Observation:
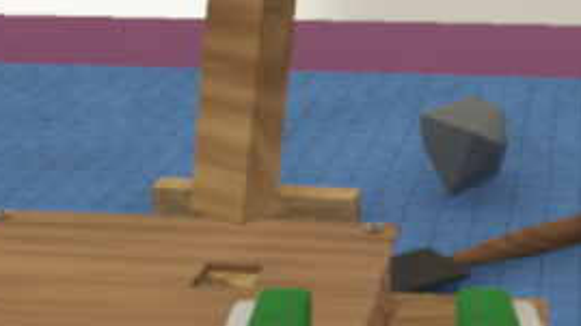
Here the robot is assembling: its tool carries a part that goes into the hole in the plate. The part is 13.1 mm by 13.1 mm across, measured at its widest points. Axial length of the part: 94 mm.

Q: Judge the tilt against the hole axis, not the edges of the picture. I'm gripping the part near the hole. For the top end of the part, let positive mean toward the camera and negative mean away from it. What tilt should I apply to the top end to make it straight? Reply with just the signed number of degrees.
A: 5

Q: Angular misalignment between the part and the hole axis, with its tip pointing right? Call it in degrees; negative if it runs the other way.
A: -9

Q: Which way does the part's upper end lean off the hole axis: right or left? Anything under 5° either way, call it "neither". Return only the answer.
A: Right

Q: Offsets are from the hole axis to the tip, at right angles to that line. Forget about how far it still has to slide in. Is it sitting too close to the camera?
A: Yes

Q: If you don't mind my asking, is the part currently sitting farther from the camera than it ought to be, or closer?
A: closer

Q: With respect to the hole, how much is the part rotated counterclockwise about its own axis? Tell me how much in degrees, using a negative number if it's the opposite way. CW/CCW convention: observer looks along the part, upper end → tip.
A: -19

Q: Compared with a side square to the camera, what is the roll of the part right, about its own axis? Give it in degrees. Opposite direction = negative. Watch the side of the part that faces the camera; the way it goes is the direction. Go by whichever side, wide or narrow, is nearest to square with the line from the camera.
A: -32
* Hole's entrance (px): (227, 276)
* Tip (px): (233, 214)
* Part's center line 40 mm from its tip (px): (250, 23)
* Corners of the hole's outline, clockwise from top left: (206, 263), (263, 265), (249, 290), (189, 287)
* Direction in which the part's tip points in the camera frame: [-0.13, 0.92, 0.37]
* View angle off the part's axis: 75°
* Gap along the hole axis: 15.4 mm
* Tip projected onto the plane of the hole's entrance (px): (238, 279)
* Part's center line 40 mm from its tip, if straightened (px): (217, 25)
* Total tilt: 11°
